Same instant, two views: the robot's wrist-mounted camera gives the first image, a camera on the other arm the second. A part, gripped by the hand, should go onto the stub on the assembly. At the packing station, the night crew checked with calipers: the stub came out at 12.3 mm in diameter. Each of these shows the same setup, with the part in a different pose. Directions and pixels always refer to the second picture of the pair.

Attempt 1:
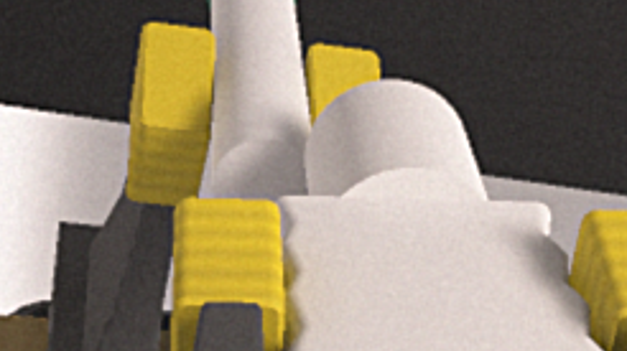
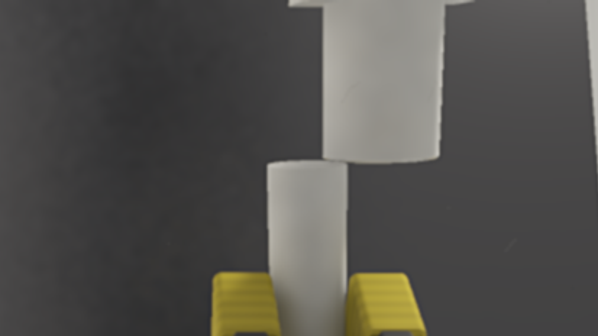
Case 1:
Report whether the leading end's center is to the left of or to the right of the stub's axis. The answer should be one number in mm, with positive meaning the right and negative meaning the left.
11.6

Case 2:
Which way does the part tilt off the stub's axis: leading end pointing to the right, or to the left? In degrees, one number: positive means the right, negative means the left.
0

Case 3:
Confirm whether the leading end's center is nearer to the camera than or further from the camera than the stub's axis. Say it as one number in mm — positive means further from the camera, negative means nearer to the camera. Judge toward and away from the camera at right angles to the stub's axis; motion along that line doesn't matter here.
8.4

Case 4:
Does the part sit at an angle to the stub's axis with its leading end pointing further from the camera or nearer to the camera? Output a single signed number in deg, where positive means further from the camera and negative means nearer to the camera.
0

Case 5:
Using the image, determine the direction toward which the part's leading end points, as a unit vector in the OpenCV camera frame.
[0.03, 0.95, 0.32]

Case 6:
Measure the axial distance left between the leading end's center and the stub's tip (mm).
0.2

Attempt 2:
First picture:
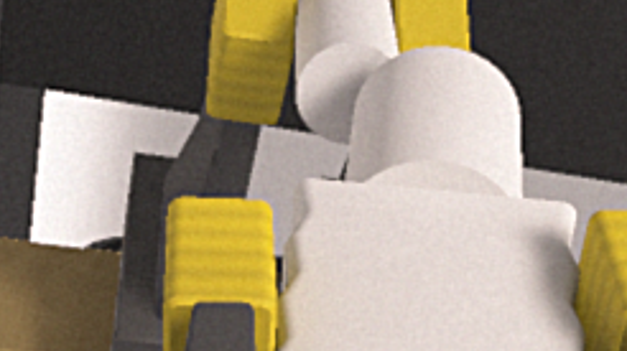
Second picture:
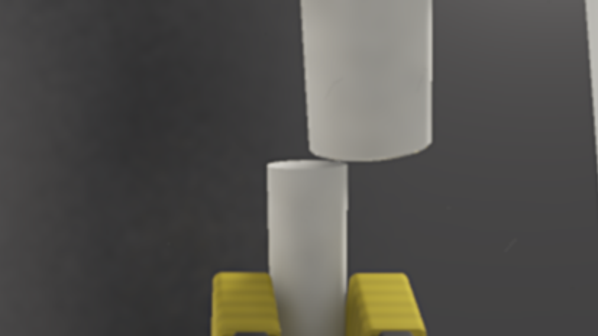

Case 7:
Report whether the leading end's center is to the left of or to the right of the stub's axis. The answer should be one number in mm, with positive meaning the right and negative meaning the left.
9.7

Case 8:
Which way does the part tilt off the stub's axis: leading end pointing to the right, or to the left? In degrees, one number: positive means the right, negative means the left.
3

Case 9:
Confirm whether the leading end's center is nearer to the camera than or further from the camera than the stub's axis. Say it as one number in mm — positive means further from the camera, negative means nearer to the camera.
1.5

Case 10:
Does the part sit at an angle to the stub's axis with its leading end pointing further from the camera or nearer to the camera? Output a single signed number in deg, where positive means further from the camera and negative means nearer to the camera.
9

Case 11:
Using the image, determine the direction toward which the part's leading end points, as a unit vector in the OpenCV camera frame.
[0.09, 0.88, 0.46]

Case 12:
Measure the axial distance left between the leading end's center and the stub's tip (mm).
2.6

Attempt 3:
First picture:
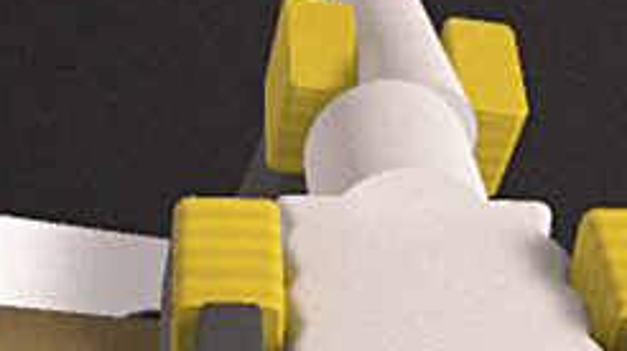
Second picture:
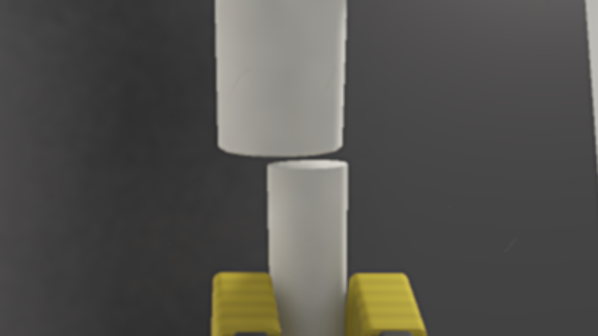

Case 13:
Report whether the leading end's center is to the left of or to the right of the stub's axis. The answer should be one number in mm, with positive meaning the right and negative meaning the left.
-4.2

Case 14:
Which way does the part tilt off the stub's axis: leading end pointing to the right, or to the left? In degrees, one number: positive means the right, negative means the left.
-1

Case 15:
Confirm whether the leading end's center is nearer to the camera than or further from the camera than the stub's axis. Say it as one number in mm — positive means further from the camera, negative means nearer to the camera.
-2.8

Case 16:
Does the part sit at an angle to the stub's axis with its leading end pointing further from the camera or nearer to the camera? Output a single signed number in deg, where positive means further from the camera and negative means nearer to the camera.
5

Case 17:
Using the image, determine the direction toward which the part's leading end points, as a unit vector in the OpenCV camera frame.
[0.01, 0.92, 0.39]

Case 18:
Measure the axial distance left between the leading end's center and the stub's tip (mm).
3.1

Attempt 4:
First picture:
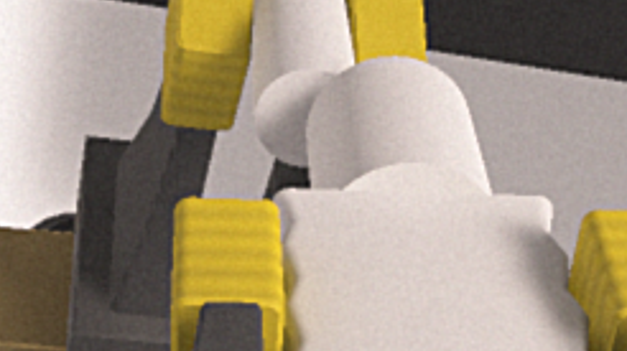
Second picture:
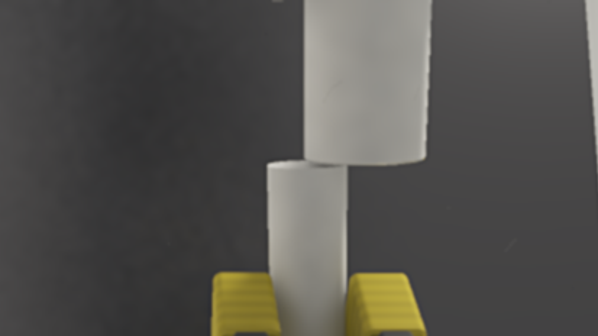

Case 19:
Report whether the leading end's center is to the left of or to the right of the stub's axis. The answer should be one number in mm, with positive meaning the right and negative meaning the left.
8.9

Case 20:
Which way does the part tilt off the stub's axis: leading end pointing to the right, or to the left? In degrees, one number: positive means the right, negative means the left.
0

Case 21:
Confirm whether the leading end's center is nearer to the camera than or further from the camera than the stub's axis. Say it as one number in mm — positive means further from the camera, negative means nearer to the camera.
1.9

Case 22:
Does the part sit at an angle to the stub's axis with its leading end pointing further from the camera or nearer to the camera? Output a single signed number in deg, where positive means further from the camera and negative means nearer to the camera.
1

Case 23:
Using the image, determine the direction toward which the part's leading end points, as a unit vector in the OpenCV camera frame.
[0.02, 0.94, 0.33]

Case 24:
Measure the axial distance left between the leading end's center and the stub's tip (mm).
0.5

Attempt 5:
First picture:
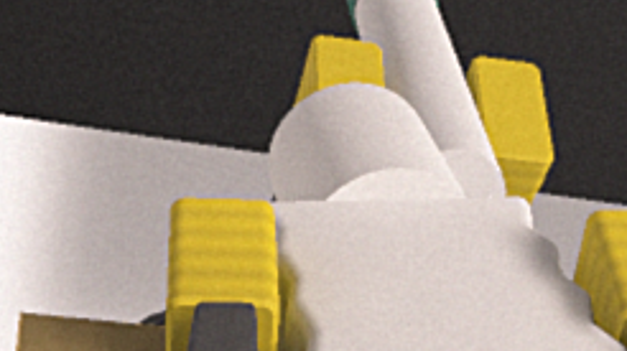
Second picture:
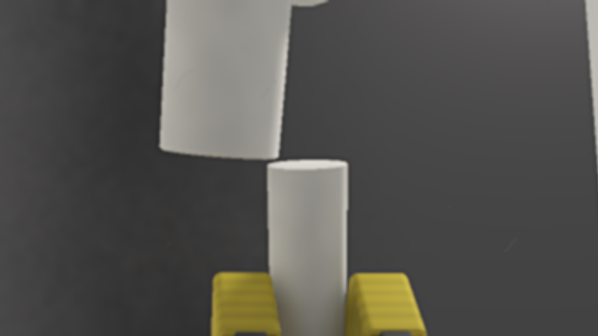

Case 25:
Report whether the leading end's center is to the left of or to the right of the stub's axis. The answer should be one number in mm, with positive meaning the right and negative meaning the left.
-13.8

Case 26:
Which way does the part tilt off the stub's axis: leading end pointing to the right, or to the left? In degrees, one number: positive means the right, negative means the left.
-6

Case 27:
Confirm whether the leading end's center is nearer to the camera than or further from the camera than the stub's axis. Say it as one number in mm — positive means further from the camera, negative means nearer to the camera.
2.5

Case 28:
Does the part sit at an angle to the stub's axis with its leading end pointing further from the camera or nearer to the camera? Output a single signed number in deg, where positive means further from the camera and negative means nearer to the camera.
-2

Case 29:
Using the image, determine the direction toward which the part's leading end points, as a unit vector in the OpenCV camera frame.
[-0.08, 0.95, 0.29]

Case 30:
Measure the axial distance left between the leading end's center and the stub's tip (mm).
1.9

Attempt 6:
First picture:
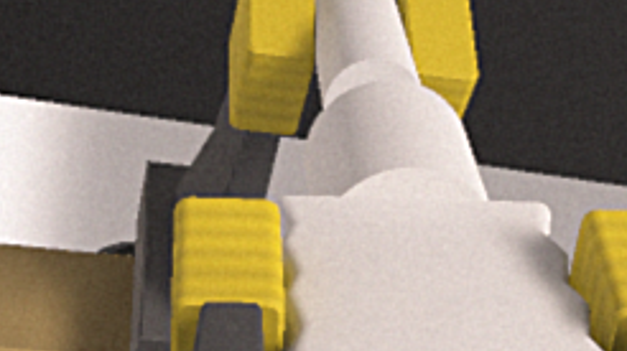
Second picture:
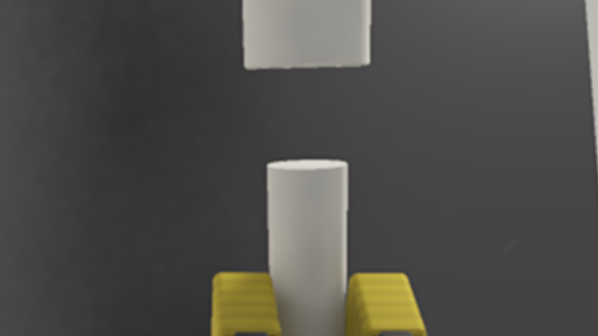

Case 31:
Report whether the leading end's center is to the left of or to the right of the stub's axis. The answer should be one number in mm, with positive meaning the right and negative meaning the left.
0.0

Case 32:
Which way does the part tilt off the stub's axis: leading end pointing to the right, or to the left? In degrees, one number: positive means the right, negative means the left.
0

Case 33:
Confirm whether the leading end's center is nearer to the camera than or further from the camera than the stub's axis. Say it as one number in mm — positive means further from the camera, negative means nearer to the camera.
0.0

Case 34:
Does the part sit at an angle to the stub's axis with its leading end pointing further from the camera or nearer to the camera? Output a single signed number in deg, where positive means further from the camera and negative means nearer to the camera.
0

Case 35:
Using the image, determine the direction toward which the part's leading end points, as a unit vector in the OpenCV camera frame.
[0.03, 0.95, 0.32]

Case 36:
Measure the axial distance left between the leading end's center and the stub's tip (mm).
14.5
